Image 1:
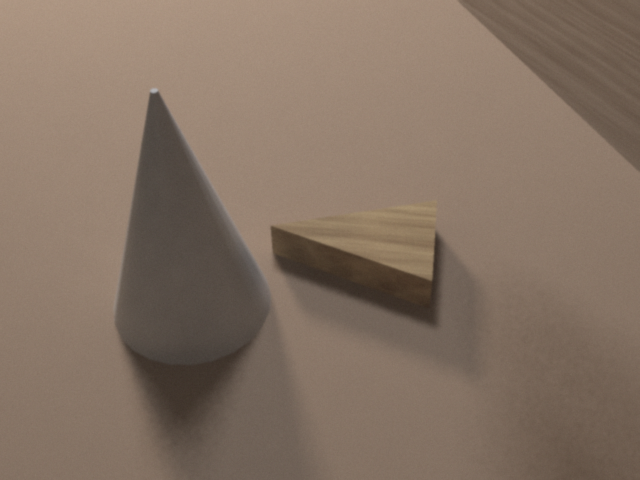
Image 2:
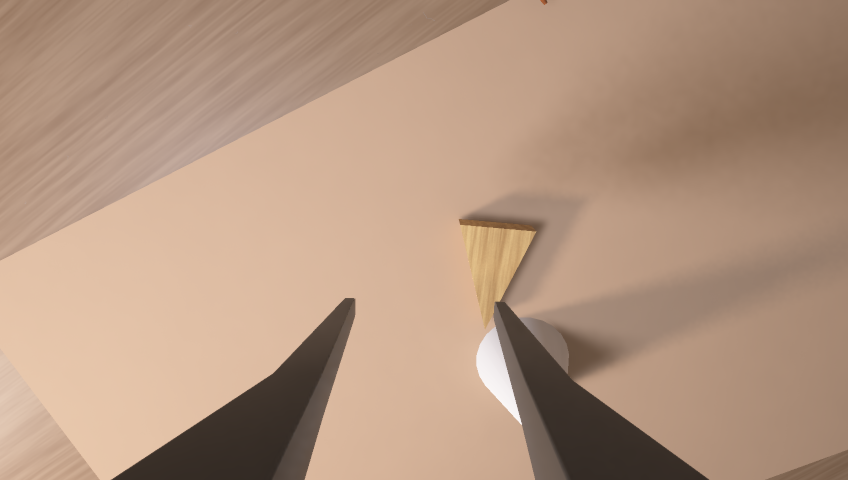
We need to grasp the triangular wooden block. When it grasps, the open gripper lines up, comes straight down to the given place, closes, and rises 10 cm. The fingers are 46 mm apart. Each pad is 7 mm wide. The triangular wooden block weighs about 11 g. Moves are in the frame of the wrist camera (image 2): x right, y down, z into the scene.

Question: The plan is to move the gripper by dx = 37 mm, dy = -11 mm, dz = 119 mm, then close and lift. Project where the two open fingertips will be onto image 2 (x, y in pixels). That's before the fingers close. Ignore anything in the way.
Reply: (449, 260) and (530, 262)

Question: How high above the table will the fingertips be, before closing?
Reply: 5 mm

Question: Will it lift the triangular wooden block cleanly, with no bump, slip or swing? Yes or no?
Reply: Yes

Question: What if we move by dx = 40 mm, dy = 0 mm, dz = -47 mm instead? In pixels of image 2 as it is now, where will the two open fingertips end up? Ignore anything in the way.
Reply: (495, 331) and (688, 336)

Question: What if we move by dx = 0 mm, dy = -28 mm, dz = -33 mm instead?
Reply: (339, 216) and (510, 220)

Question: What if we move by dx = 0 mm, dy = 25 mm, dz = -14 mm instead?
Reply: (349, 394) and (500, 397)

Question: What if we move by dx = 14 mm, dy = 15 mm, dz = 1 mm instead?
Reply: (399, 351) and (536, 354)
